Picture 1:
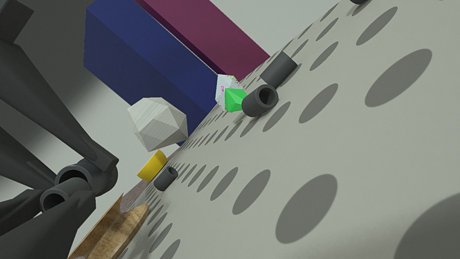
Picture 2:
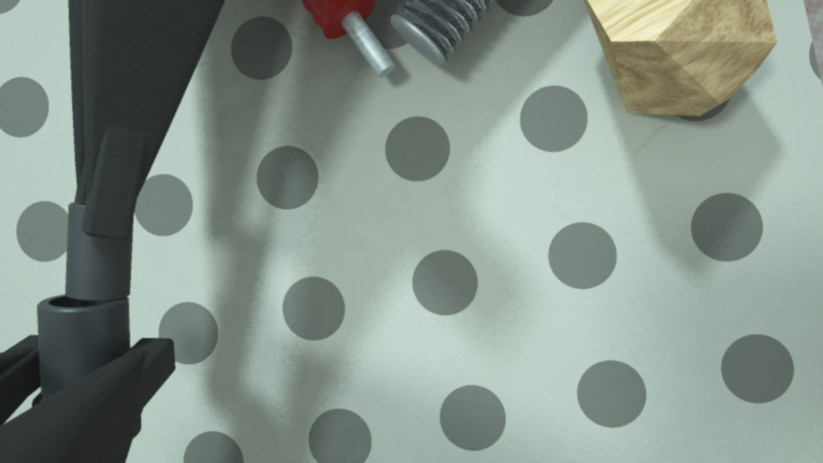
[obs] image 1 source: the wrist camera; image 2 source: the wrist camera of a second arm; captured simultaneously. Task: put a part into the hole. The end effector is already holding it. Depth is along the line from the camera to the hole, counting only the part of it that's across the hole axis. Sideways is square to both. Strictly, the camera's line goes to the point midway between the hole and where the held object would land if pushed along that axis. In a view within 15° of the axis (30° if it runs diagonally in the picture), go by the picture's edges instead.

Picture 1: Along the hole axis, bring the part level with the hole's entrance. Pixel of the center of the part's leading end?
[77, 191]

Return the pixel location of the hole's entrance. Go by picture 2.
[84, 299]

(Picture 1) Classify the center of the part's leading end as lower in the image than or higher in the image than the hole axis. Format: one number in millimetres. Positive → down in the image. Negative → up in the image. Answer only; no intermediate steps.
3.0

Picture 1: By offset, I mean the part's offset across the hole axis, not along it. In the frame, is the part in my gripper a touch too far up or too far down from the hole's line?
down

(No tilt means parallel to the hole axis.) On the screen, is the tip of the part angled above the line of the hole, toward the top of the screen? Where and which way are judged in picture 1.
Yes

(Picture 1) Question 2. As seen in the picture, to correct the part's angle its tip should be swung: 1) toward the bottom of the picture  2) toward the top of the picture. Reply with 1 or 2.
1

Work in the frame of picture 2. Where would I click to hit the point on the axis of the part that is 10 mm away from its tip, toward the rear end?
[100, 241]

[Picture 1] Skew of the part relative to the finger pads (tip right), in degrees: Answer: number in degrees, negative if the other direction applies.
0

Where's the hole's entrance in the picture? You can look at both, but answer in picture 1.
[73, 184]

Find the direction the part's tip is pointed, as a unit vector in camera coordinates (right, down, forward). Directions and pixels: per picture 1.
[0.01, -0.09, 1.00]

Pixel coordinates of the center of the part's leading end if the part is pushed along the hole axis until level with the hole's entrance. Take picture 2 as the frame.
[98, 296]

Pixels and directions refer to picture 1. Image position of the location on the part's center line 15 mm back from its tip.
[57, 202]

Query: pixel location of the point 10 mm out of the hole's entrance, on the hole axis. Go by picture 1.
[60, 189]

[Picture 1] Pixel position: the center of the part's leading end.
[76, 191]

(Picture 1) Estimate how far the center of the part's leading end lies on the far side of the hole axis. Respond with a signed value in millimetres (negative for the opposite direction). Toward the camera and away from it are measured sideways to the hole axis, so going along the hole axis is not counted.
-0.4

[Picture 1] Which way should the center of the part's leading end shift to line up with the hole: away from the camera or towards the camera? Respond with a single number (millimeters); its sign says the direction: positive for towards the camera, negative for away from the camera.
-0.4

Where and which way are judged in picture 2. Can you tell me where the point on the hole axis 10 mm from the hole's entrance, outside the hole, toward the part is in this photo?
[82, 246]

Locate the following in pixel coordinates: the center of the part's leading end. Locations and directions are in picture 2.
[98, 293]

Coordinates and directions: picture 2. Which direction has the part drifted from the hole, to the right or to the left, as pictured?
It has drifted to the right.

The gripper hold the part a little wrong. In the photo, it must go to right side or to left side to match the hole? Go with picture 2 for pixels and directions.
Left side
